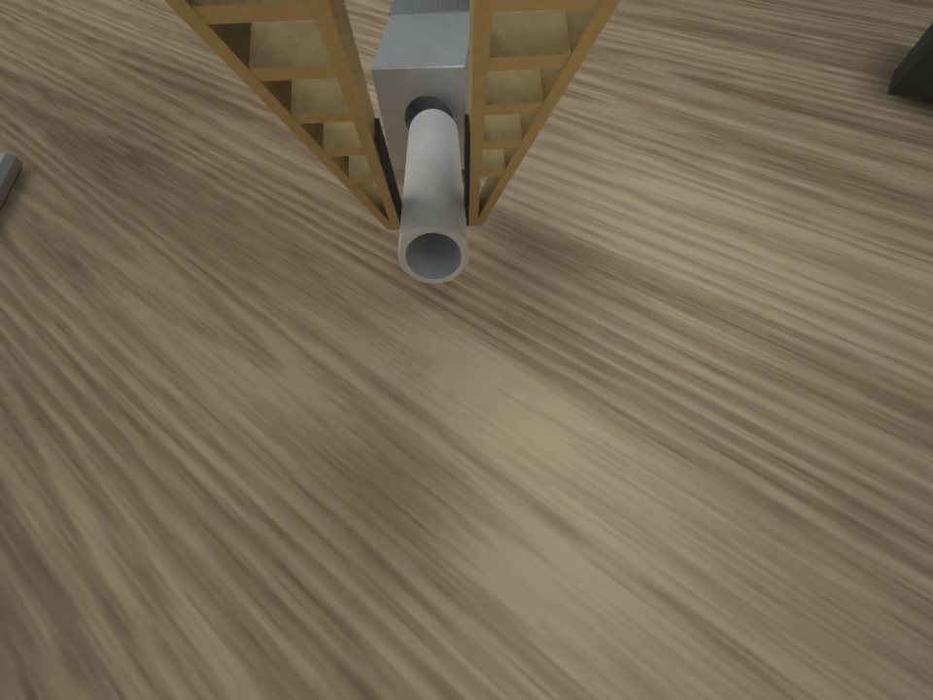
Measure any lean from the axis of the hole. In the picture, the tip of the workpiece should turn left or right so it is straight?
right

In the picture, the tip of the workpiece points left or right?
left

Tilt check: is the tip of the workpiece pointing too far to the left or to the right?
left

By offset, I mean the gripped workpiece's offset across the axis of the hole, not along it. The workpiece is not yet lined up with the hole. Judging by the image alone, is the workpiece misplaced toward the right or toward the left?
Toward the right

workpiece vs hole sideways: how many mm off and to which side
2 mm, right

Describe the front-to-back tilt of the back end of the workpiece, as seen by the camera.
Leaning toward the camera
